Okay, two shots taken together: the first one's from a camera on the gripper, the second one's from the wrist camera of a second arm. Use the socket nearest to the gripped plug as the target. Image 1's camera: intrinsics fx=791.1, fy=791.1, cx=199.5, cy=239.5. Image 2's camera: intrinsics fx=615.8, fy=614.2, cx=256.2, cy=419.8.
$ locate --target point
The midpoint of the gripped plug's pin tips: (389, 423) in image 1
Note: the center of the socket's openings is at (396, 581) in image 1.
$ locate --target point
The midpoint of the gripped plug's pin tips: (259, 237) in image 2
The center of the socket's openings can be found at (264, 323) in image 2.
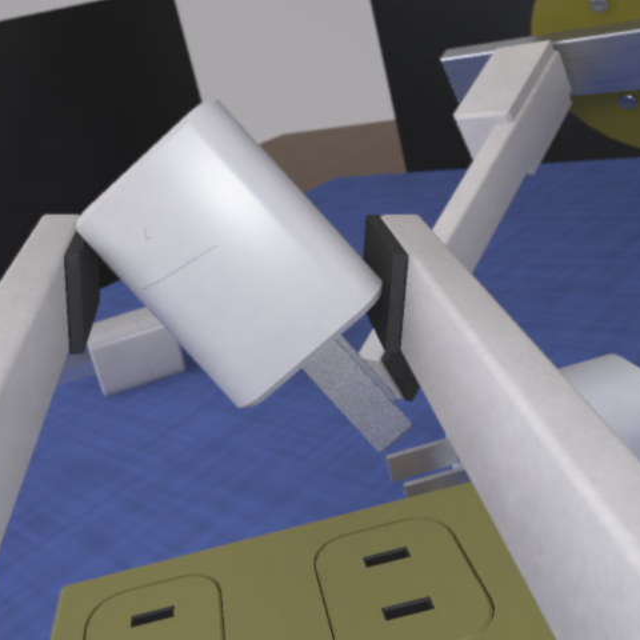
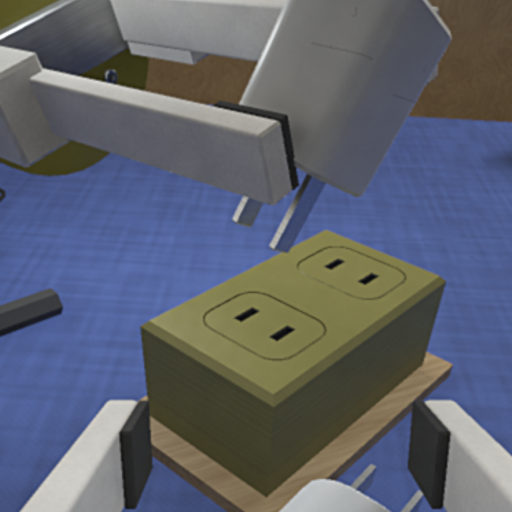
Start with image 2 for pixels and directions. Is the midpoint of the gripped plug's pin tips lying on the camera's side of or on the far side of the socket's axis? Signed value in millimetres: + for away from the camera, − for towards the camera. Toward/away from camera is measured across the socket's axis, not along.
-4

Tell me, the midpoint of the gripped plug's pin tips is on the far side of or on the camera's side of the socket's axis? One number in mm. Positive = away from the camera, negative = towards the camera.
-4

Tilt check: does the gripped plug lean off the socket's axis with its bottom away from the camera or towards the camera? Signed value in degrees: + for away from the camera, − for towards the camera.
-15.7

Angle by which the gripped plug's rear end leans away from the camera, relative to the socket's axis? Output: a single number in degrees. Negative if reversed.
15.7

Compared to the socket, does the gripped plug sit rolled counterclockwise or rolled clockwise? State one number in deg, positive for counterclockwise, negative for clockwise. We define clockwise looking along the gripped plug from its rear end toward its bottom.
-2.2

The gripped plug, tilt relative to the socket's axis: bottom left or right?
left

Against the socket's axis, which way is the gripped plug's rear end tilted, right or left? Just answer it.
right
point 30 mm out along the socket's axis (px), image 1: (355, 415)
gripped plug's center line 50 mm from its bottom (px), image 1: (169, 182)
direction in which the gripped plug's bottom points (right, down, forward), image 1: [0.67, 0.74, 0.02]
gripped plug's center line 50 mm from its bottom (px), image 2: (374, 13)
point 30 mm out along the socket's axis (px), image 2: (270, 217)
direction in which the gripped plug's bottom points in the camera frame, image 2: [-0.46, 0.79, 0.41]
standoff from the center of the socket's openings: 27 mm
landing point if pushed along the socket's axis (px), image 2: (254, 332)
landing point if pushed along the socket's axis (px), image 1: (423, 570)
